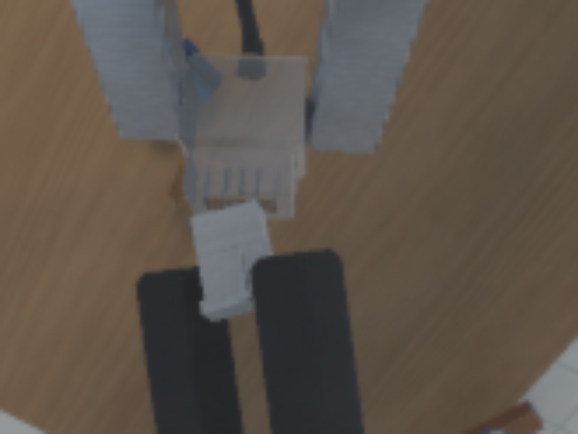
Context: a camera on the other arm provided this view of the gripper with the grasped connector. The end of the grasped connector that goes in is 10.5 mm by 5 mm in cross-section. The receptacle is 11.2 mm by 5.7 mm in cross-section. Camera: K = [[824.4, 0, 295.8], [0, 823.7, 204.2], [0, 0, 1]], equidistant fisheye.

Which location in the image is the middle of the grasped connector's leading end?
(227, 212)
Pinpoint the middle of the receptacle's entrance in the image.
(240, 205)
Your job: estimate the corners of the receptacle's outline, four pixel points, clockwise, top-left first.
(202, 197), (274, 199), (276, 212), (207, 210)
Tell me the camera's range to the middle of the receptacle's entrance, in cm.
13.0 cm
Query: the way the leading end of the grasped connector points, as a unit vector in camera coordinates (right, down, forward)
[-0.21, -0.91, 0.36]
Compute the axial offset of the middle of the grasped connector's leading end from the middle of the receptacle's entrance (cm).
0.2
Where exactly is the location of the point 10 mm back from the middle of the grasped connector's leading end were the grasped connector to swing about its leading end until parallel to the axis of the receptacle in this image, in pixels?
(221, 275)
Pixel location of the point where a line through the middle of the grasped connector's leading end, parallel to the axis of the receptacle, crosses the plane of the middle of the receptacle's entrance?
(228, 198)
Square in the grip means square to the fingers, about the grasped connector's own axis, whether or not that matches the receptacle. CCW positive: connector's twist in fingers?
-22°
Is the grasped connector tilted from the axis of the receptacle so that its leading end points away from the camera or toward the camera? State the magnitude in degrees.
2 deg away
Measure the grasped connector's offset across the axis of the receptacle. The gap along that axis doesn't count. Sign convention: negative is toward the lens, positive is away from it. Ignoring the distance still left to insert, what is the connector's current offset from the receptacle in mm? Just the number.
-3
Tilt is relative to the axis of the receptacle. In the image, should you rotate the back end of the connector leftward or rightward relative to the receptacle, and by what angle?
Leftward, 15°
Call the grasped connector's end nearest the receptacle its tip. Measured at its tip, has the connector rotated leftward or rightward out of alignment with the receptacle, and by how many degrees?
Leftward, 15°
